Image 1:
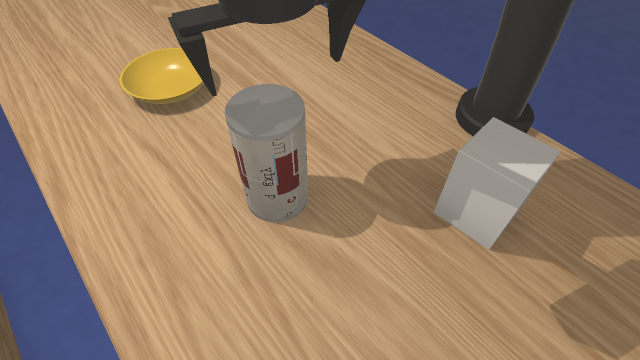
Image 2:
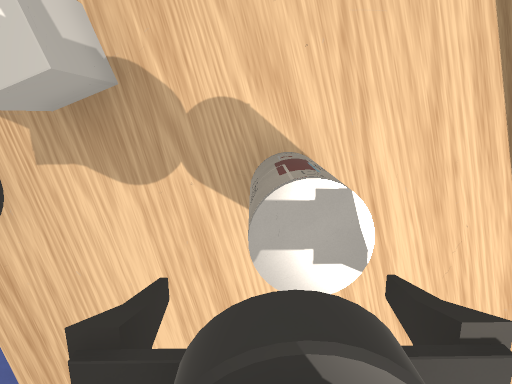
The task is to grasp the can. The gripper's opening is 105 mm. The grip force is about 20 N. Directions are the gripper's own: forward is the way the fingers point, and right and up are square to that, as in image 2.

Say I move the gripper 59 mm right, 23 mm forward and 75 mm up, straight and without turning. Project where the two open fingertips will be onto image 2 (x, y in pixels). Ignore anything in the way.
(288, 127) and (496, 124)

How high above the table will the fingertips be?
115 mm

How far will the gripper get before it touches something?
All the way
